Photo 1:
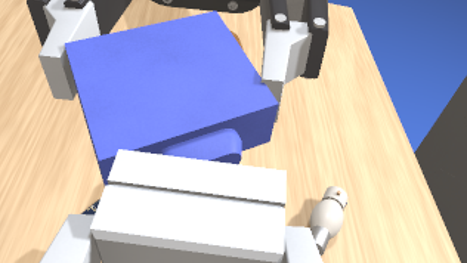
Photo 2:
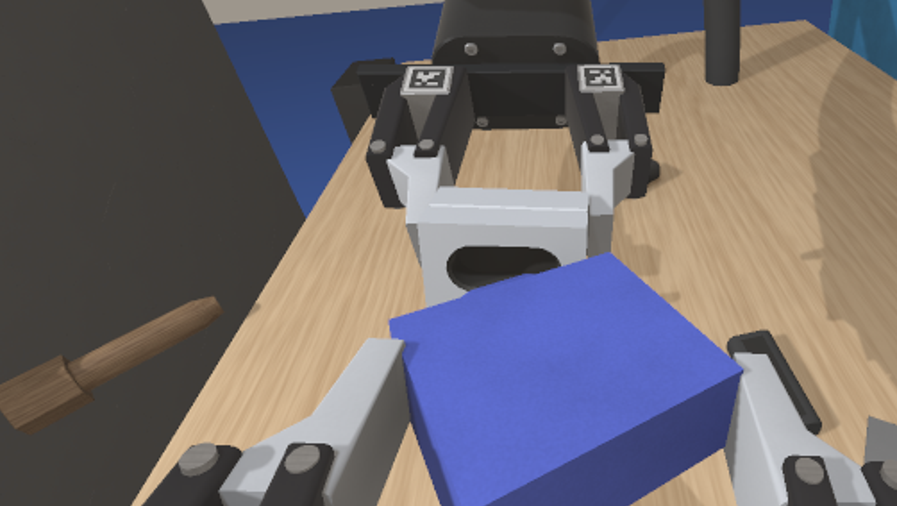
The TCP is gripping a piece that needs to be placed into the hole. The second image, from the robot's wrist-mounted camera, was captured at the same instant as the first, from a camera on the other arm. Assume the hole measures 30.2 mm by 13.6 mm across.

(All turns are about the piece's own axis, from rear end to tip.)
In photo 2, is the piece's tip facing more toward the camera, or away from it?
Away
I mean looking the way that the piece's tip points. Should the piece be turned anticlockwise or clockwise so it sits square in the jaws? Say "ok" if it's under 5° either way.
ok
